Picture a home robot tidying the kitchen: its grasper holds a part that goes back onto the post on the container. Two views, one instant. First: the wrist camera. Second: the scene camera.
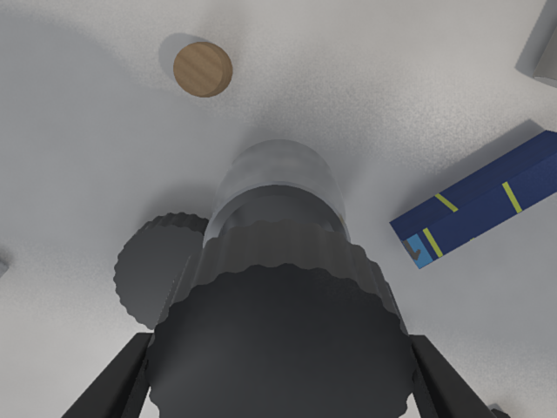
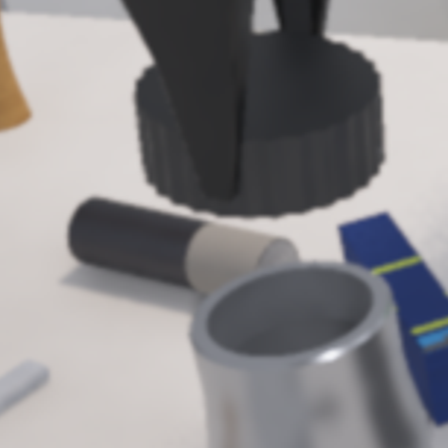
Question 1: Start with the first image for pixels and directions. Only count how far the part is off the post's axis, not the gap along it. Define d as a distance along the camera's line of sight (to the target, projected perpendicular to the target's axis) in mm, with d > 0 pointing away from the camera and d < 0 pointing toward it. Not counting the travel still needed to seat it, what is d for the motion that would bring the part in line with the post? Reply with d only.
-1
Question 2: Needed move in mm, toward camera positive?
1 mm
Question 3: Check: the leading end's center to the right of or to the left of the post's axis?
Right
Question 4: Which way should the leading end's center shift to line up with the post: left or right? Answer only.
Left
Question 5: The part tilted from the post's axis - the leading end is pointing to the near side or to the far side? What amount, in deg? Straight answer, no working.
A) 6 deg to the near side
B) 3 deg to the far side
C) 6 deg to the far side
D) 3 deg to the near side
A
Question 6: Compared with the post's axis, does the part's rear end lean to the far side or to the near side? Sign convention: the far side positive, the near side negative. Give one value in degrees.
6
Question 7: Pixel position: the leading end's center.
(280, 322)
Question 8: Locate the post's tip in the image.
(276, 254)
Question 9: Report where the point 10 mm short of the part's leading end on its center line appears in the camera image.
(280, 351)
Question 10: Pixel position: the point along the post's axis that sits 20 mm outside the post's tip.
(275, 282)
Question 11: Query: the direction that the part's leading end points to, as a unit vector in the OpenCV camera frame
[0.01, -0.39, 0.92]
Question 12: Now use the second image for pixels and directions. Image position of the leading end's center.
(265, 159)
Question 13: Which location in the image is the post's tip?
(290, 310)
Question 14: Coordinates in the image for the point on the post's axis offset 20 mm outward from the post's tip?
(274, 236)
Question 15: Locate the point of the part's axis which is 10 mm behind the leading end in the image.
(262, 119)
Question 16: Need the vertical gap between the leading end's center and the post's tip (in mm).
39
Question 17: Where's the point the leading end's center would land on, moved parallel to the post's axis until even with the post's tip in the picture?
(297, 307)
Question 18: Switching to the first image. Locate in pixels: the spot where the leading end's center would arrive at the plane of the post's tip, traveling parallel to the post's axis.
(281, 258)
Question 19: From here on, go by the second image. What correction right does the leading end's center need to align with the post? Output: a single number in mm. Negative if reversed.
-2
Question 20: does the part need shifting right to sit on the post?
no
